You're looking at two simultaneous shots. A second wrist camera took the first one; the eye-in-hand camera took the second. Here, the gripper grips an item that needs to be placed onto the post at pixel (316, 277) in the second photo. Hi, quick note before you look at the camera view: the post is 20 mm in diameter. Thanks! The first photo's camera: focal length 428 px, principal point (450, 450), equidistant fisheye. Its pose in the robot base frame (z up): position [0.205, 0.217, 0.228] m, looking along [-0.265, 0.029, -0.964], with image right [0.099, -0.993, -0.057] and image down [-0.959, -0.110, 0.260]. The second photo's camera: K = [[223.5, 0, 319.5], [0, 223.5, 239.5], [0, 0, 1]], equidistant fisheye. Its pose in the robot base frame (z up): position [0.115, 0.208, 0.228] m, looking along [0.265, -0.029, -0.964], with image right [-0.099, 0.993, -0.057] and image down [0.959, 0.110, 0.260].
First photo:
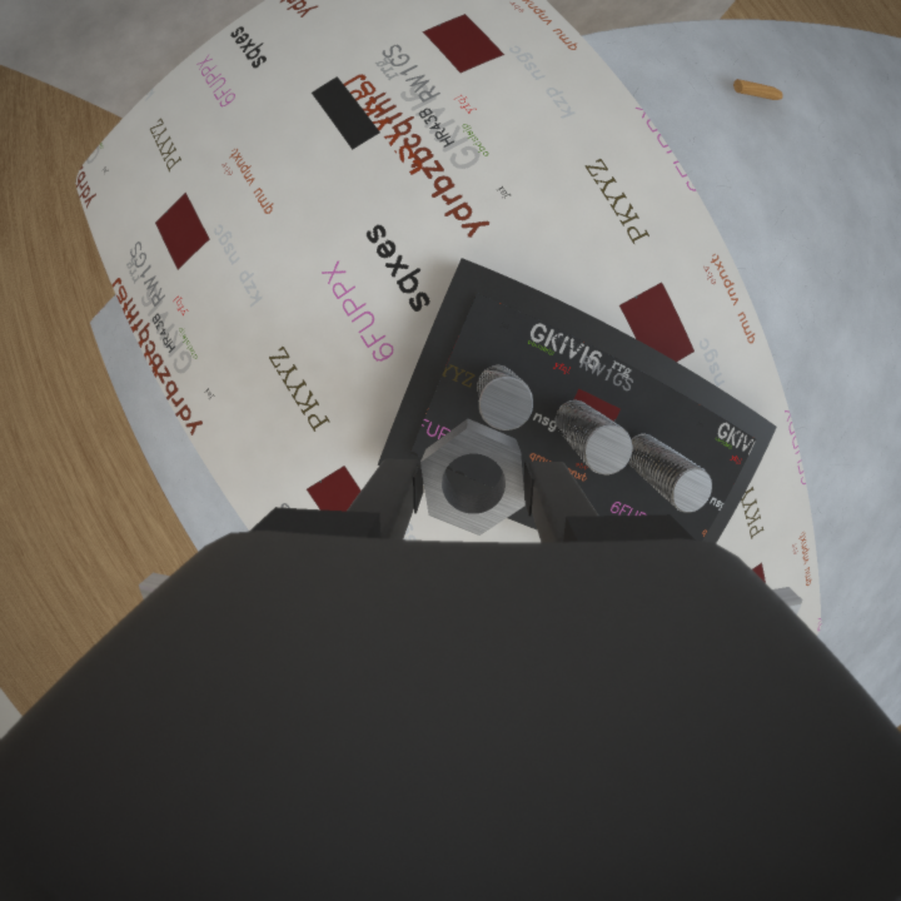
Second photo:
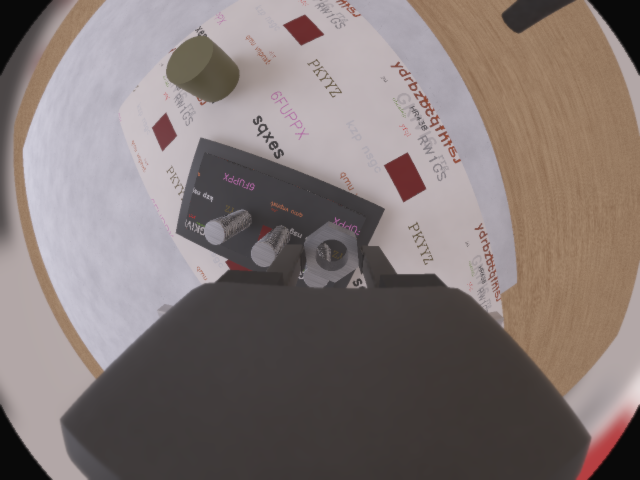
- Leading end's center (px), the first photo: (473, 468)
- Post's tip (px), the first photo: (506, 404)
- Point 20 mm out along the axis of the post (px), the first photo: (510, 414)
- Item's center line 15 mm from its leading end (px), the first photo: (473, 482)
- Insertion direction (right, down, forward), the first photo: [0.06, -0.26, 0.96]
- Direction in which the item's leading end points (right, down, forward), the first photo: [0.06, -0.26, 0.96]
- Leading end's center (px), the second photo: (331, 247)
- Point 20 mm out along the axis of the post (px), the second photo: (313, 290)
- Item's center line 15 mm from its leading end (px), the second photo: (331, 254)
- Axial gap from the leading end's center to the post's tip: 1.4 mm
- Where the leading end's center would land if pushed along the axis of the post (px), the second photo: (332, 246)
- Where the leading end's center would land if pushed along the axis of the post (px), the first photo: (473, 467)

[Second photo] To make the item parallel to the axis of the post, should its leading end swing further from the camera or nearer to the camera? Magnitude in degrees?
0°

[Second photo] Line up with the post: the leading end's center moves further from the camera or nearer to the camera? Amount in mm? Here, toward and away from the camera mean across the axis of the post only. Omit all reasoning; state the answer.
Further, 24.4 mm

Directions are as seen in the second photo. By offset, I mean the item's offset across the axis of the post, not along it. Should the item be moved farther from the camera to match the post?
Yes

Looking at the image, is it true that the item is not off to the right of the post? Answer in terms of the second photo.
No

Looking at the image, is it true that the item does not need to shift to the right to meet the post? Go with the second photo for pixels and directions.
Yes

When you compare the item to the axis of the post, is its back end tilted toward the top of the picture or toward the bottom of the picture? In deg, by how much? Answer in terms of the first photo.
0°
